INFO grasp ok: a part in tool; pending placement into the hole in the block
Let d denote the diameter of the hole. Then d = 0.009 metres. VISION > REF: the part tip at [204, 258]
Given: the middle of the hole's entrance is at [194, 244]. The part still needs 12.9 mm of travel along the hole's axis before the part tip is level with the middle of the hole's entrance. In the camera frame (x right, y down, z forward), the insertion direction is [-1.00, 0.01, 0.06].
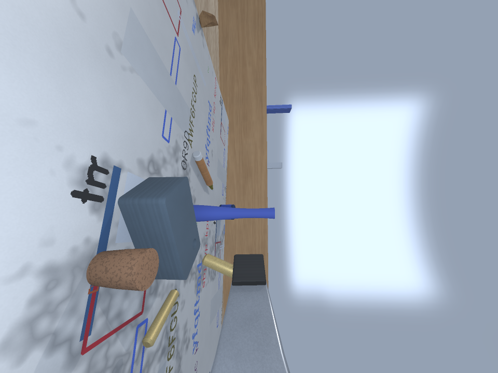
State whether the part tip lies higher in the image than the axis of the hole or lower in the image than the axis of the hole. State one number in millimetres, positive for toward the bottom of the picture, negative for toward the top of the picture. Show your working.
Tip at [204, 258], hole at [194, 244]
Gap along the axis ≈ 12.9 mm
Pushed straight in, it lands at [187, 258]
Its miss has a component of 14.2 px toward the bottom of the picture
Scale that way ≈ 1.34 px/mm
Offset = 14.2 / 1.34 = 10.6 mm
=> +10.6
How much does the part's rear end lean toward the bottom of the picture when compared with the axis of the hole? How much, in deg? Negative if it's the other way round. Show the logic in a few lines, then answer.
Tip at [204, 258]
20 mm back along its center line: [228, 269]
If it were straight, that would be at [230, 258]
The difference has a component of 10.6 px toward the bottom of the picture
At about 1.47 px/mm, that's 10.6 / 1.47 = 7.2 mm
Its rear end leans asin(7.2 / 20) = 21° that way, so its tip points toward the top of the picture
=> +21
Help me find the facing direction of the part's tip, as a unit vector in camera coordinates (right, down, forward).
[-0.93, -0.33, 0.18]
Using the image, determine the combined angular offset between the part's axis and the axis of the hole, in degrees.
21
